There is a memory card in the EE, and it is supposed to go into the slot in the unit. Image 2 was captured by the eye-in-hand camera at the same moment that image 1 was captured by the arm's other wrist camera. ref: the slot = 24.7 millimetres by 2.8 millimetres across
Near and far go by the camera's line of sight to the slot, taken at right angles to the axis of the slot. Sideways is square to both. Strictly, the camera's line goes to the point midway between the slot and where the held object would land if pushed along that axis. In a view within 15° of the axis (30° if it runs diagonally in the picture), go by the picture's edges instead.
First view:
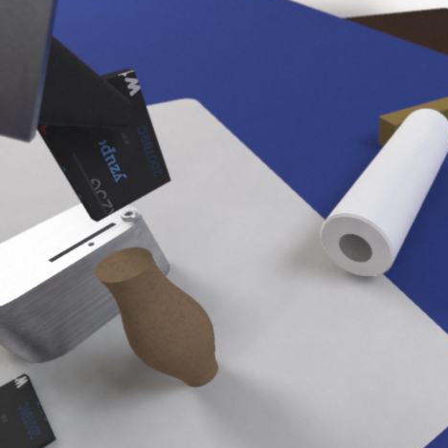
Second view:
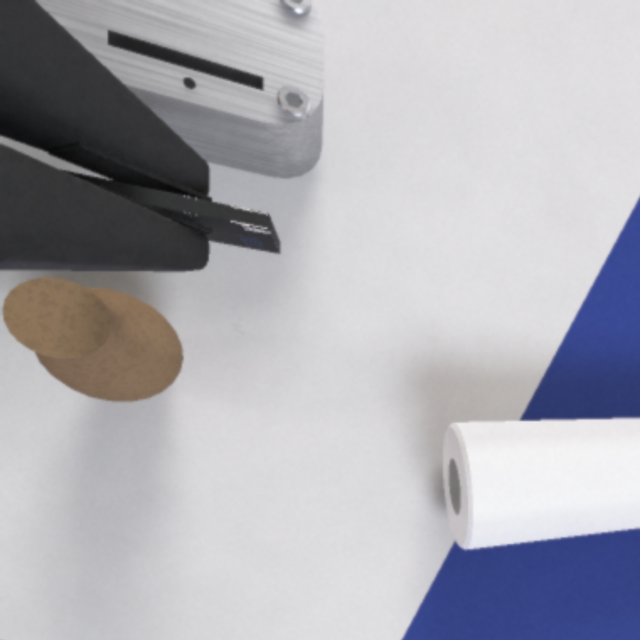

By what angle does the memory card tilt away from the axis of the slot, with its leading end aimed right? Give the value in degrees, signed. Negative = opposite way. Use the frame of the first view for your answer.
-4
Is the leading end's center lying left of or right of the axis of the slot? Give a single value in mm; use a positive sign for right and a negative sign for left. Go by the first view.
+18.5
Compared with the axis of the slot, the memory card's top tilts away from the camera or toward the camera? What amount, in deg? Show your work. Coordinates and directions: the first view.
Leading end at (134, 198)
20 mm back along its center line: (105, 134)
If it were straight, that would be at (94, 130)
The difference has a component of 5.8 px toward the camera
At about 1.8 px/mm, that's 5.8 / 1.8 = 3.2 mm
Its top leans asin(3.2 / 20) = 9° that way, so its leading end points away from the camera
Answer: Toward, 9°
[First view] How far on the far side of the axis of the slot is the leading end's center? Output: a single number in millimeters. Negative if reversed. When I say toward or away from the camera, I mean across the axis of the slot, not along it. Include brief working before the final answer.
The first view: leading end at (134, 198), slot at (84, 241)
The second view: leading end at (195, 232), slot at (189, 61)
Let g be the gap along the axis, d the offset away from the first view's camera, and s the offset to the right in the first view
s ≈ 18.5 mm
In the first view it looks 5.3 mm out along the axis: 0.86 g + 0.51 d - 0.03 s = 5.3
In the second view it looks -6.9 mm across the axis (right is positive): 0.59 d + 0.81 s = -6.9
Solving: g = 28.8 mm, d = -37.1 mm
Answer: -37.1
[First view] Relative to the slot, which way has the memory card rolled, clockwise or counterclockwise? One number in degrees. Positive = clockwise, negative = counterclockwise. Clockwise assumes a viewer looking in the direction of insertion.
0
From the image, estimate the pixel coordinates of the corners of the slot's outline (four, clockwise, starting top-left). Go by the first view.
(46, 260), (112, 222), (117, 224), (51, 262)
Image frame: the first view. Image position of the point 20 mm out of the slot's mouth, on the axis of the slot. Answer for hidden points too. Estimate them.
(48, 195)
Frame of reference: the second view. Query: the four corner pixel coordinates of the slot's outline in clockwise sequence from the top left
(107, 29), (263, 77), (263, 91), (107, 44)
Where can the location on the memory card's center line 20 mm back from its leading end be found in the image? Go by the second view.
(171, 213)
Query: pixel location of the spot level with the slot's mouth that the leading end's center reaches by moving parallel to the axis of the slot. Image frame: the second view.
(218, 274)
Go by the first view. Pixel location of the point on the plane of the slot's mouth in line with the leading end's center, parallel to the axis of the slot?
(174, 268)
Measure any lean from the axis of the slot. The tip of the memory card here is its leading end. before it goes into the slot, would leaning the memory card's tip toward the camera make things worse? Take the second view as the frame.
no
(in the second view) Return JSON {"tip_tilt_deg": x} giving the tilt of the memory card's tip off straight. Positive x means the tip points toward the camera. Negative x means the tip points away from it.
{"tip_tilt_deg": -9}
